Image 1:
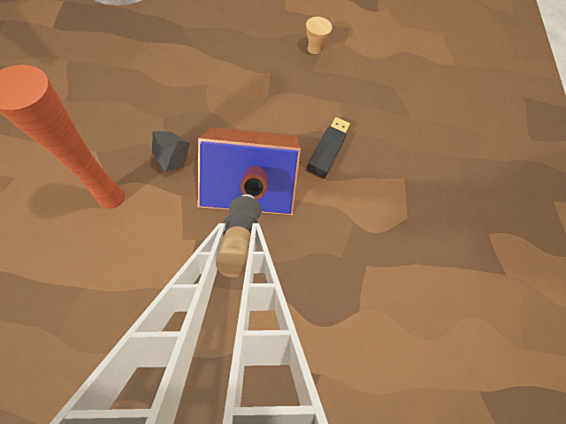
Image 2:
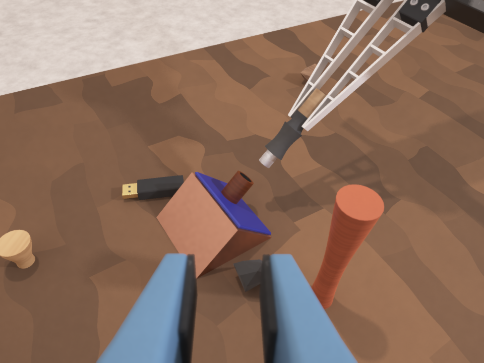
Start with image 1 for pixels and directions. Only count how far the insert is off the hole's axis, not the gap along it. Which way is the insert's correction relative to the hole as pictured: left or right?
Right

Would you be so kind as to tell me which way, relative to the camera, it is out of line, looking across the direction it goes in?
Away from the camera
